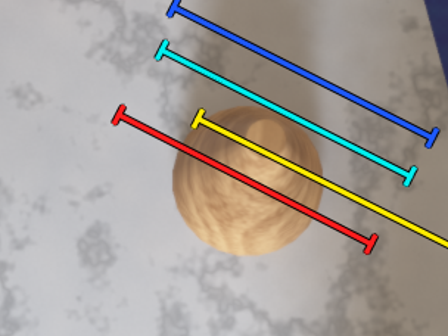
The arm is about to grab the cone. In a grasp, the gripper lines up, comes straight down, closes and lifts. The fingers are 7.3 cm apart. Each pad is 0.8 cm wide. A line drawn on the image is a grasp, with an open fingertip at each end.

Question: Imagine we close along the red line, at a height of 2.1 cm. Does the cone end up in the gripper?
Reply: Yes.
